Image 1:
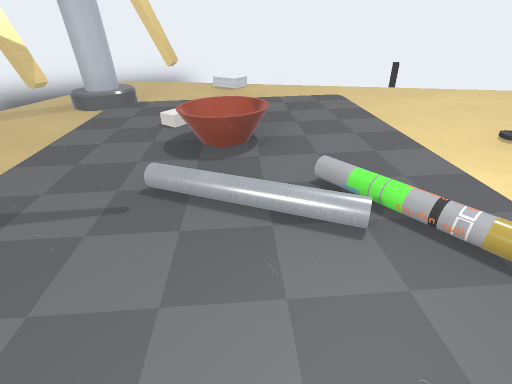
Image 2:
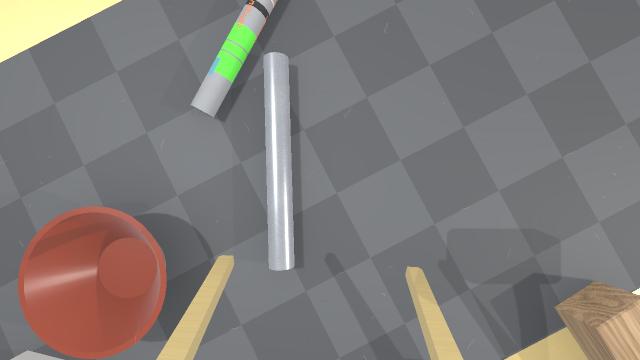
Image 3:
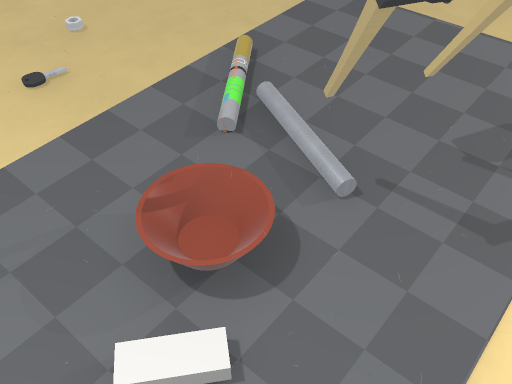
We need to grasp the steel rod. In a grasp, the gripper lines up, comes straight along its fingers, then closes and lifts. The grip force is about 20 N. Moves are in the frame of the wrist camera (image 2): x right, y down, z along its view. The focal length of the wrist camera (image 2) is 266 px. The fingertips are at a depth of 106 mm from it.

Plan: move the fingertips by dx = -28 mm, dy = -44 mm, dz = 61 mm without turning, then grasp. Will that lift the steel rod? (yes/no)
no
